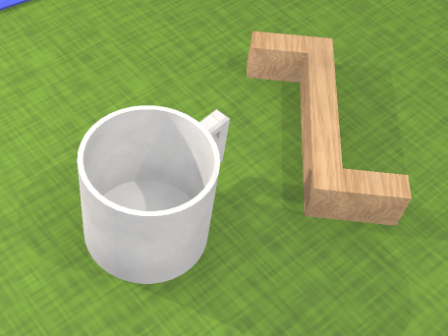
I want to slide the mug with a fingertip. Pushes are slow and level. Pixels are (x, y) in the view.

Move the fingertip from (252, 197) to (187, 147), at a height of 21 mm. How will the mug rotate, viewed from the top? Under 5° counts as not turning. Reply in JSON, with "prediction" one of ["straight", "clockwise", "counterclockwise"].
{"prediction": "counterclockwise"}

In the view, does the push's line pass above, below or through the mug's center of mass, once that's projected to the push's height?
Above it

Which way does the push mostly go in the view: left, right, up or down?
left
